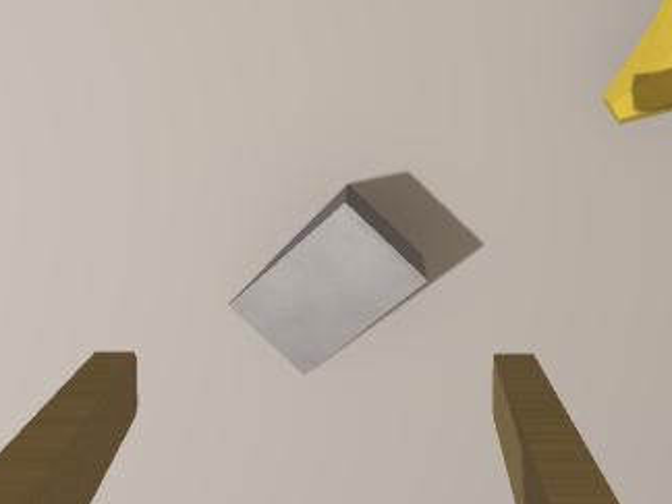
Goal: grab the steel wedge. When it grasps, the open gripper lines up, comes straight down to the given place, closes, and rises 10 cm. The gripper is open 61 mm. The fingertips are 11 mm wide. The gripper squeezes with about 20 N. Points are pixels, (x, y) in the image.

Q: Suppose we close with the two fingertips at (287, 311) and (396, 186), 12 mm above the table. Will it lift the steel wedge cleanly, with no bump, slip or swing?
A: No.
